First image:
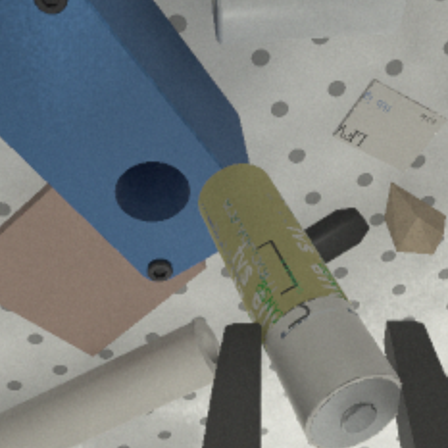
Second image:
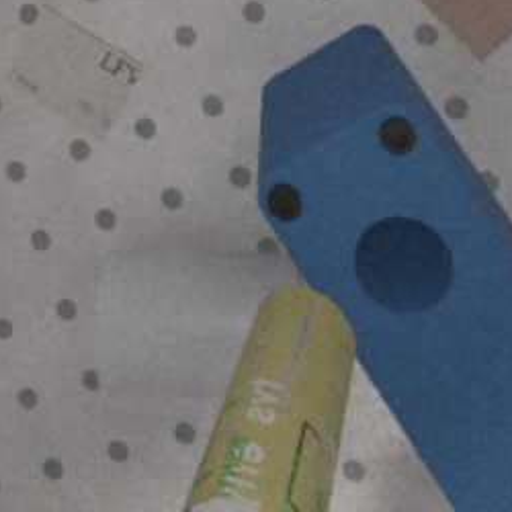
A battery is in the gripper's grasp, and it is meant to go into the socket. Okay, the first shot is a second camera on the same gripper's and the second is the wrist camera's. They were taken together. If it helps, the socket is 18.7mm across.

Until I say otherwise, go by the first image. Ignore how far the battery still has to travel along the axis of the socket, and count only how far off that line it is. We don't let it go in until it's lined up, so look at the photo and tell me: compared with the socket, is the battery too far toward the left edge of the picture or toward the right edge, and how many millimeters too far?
Toward the right edge, 19.8 mm
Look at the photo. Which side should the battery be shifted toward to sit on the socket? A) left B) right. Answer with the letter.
A
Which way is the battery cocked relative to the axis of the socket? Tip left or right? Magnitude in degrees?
12.0° left
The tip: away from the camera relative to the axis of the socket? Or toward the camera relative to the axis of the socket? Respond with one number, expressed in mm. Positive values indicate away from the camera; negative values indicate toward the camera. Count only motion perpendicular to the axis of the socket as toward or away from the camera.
-5.8
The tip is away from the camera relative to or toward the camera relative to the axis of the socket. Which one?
Toward
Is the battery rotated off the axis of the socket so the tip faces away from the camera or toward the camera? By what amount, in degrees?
0.2° toward
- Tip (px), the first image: (235, 195)
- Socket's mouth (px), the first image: (152, 192)
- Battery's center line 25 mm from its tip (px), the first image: (272, 262)
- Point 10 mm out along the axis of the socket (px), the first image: (153, 216)
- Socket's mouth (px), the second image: (403, 265)
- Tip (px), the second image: (304, 336)
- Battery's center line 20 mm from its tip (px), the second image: (282, 418)
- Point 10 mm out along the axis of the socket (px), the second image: (411, 297)
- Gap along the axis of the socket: 12.6 mm
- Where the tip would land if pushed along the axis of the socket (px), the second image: (302, 292)
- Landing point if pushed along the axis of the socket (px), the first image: (230, 166)
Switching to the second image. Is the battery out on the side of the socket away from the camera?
Yes
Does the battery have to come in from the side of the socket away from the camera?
Yes
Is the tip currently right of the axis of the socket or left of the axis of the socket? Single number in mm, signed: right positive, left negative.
-20.2
